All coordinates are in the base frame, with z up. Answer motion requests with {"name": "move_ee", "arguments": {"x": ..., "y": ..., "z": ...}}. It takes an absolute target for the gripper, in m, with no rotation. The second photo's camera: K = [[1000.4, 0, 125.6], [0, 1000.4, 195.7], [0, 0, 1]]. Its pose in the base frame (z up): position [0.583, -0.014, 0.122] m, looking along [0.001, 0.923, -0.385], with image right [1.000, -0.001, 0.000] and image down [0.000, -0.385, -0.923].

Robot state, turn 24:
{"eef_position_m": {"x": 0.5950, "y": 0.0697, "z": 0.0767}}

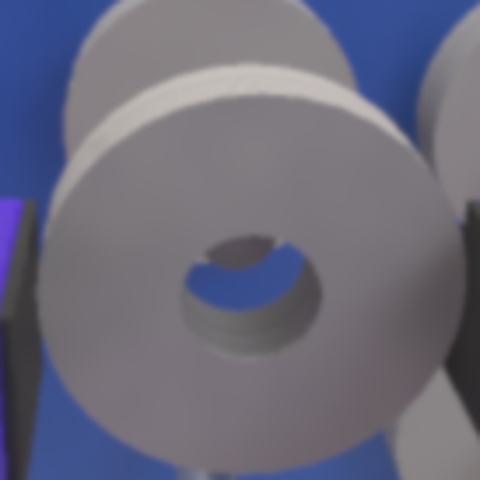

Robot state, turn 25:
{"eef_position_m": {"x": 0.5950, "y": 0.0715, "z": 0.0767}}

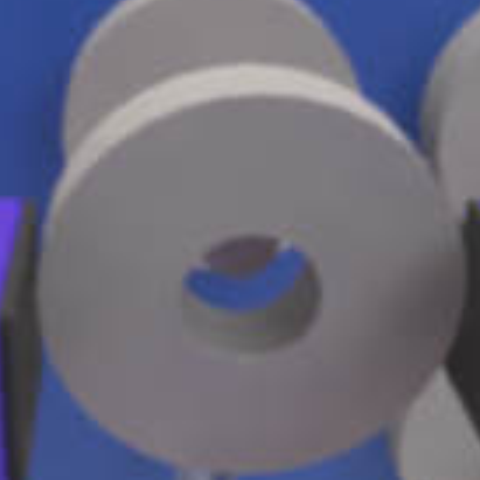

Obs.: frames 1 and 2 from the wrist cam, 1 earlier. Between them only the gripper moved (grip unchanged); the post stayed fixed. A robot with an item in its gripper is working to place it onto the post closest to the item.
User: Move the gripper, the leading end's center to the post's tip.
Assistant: {"name": "move_ee", "arguments": {"x": 0.5950, "y": 0.0726, "z": 0.0776}}
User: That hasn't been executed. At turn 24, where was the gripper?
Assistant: {"x": 0.5950, "y": 0.0697, "z": 0.0767}
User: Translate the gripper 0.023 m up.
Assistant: {"name": "move_ee", "arguments": {"x": 0.5950, "y": 0.0715, "z": 0.0997}}
